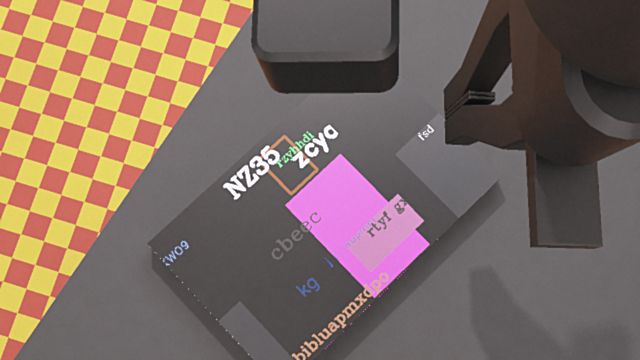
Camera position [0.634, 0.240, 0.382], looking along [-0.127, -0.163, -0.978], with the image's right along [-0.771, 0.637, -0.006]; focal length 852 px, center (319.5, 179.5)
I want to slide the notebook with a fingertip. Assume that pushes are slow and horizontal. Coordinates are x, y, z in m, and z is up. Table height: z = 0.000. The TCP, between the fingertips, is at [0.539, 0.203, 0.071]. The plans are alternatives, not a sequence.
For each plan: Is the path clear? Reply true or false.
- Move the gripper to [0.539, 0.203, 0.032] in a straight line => true
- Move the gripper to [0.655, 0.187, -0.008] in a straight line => false
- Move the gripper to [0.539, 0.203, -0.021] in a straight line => false
